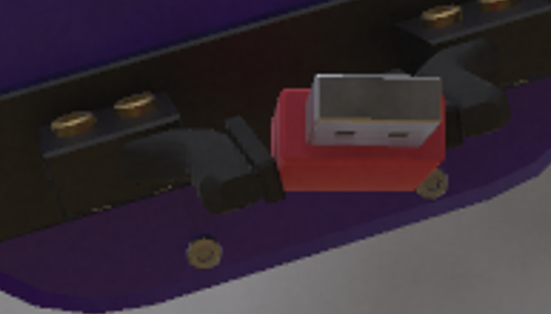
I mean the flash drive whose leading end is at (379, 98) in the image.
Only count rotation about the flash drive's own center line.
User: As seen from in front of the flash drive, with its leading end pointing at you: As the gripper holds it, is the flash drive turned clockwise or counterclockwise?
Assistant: clockwise

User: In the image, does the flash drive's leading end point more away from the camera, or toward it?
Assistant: toward
